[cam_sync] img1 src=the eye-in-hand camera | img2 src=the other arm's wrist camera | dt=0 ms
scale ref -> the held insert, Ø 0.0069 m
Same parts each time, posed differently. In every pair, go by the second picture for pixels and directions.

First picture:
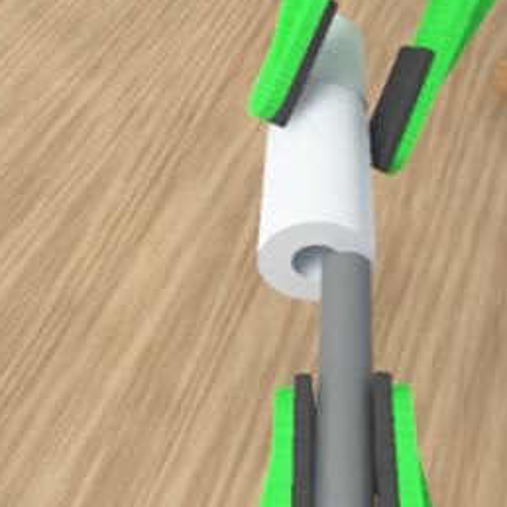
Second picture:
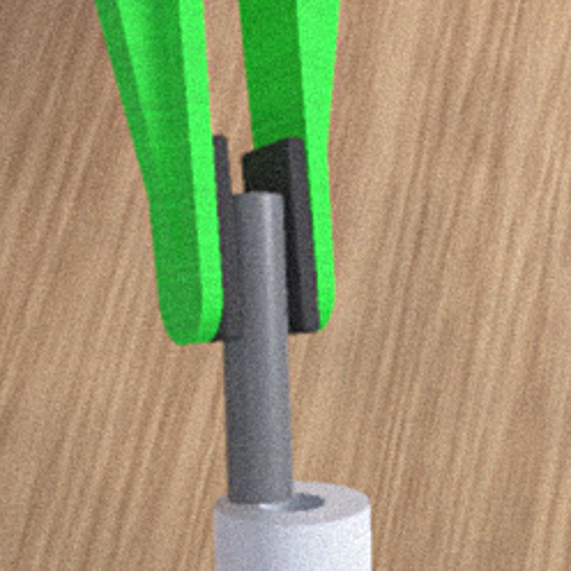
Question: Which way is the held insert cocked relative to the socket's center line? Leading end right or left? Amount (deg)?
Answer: 1° right

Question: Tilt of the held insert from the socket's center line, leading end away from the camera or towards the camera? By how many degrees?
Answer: 5° towards

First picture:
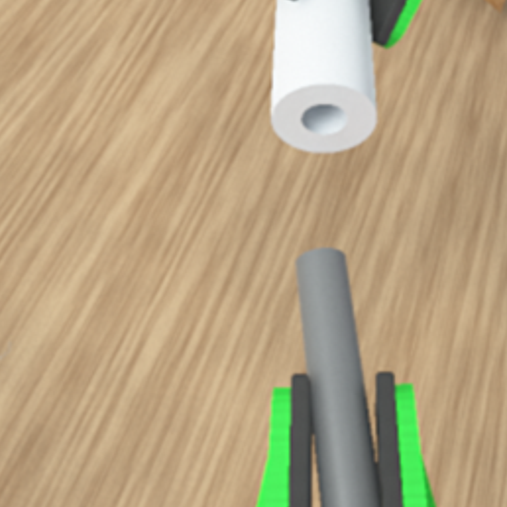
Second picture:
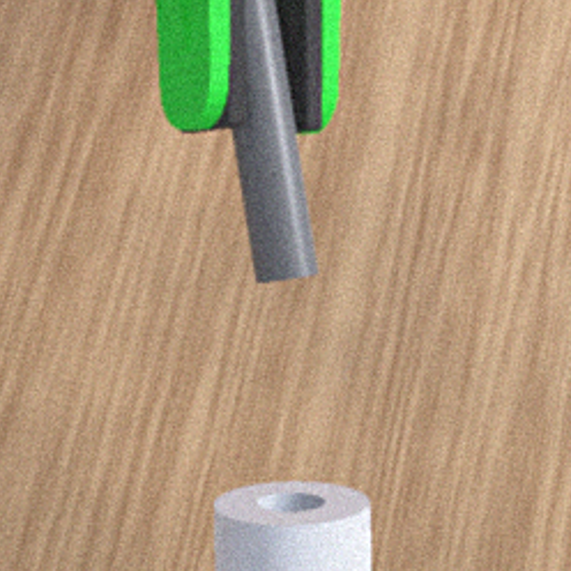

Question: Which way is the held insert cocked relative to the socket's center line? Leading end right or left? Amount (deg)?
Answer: 8° right

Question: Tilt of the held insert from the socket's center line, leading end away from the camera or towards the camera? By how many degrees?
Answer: 0°

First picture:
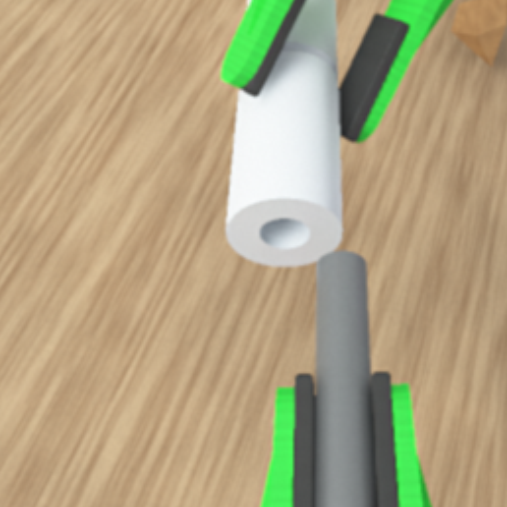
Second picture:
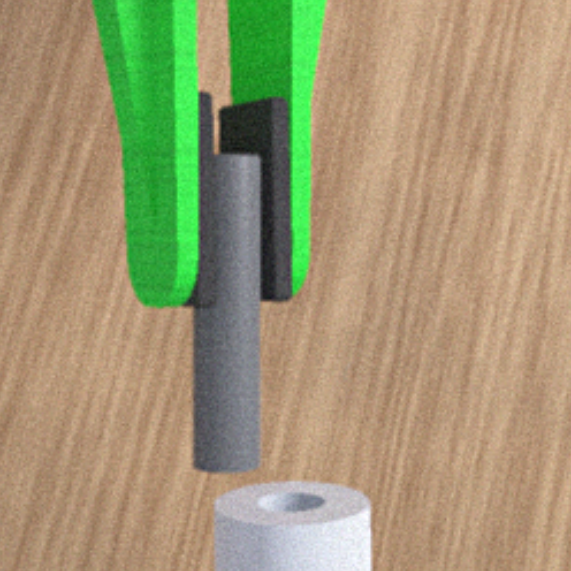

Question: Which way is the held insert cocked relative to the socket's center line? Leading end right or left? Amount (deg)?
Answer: 1° left

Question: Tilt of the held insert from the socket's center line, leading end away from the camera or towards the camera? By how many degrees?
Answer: 0°

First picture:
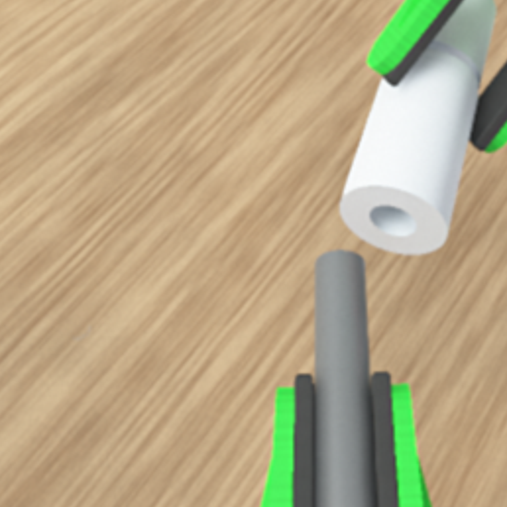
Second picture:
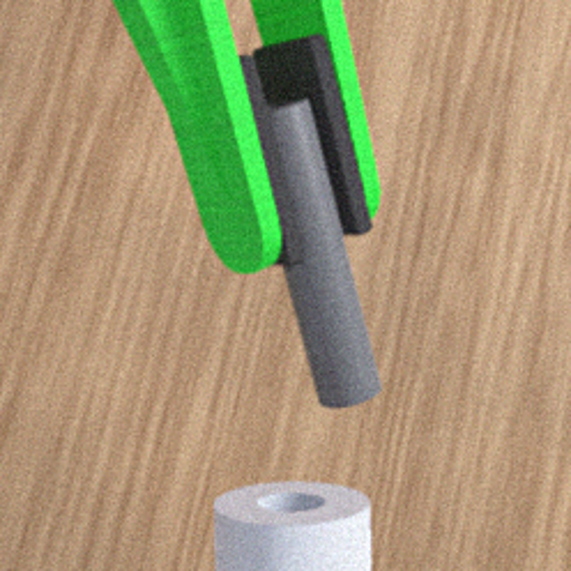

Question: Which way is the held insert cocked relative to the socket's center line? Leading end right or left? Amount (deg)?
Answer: 13° right

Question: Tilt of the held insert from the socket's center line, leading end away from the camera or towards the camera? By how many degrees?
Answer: 12° away

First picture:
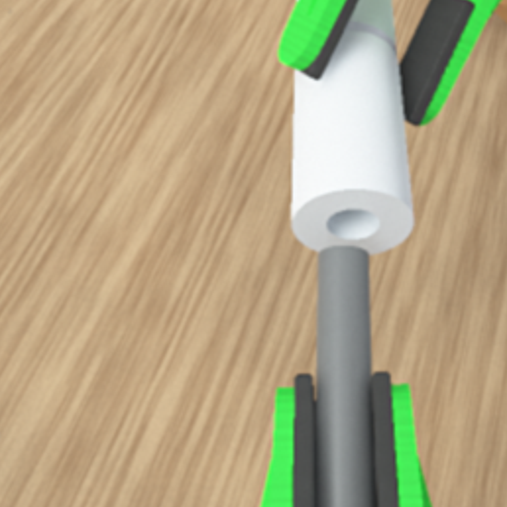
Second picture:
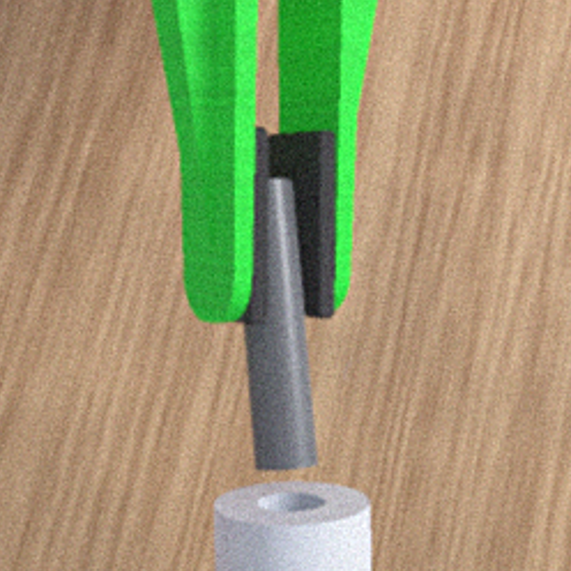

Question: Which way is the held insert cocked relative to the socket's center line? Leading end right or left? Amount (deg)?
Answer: 4° right

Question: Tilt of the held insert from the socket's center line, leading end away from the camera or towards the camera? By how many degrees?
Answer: 8° towards

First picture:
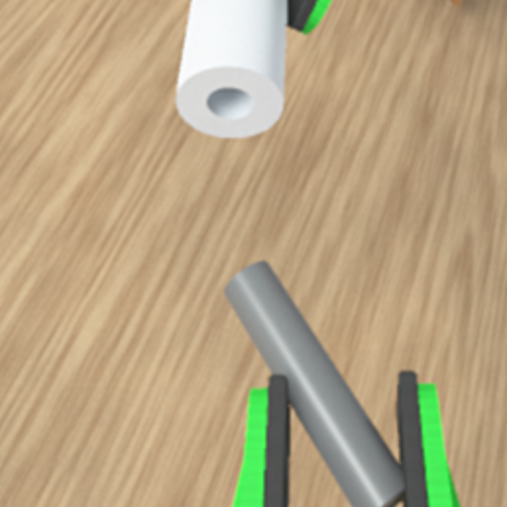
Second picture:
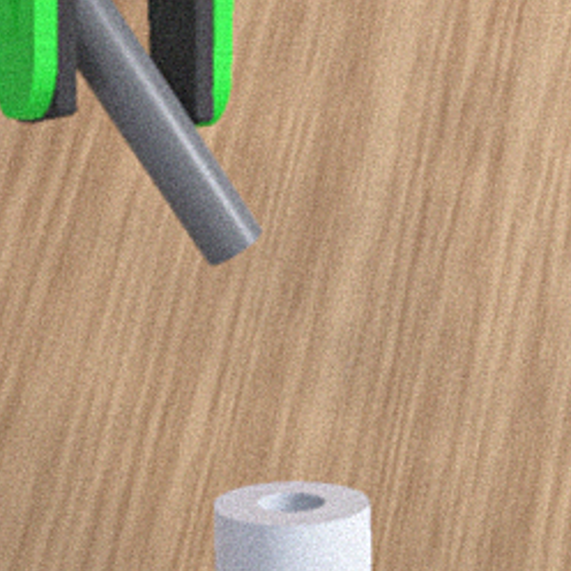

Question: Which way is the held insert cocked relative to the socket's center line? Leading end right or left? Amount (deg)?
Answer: 32° right

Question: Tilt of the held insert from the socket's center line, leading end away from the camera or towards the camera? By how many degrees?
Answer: 14° away
